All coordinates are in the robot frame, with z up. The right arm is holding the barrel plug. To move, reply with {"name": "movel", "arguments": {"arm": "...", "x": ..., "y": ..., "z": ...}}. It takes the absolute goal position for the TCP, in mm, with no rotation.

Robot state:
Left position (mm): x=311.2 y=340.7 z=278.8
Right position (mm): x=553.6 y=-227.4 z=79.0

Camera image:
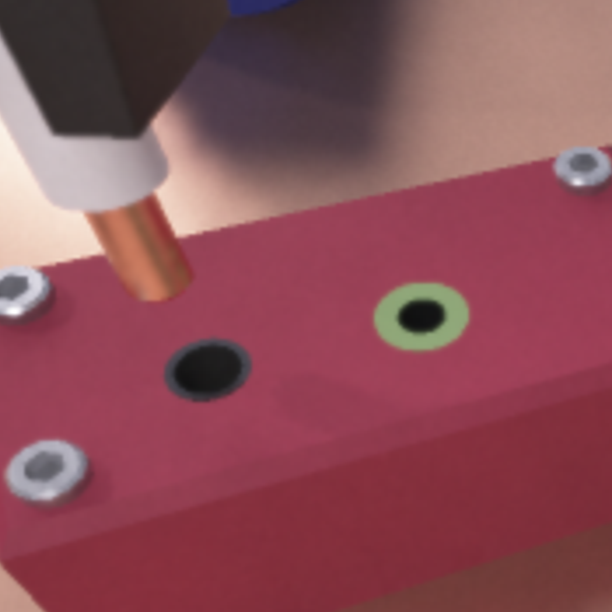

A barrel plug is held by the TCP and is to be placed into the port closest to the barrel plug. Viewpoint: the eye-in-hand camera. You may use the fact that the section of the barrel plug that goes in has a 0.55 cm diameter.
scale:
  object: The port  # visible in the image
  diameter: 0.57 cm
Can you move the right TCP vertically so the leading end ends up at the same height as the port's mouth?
{"name": "movel", "arguments": {"arm": "right", "x": 553.6, "y": -227.4, "z": 71.3}}
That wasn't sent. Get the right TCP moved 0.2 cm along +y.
{"name": "movel", "arguments": {"arm": "right", "x": 553.6, "y": -225.4, "z": 79.0}}
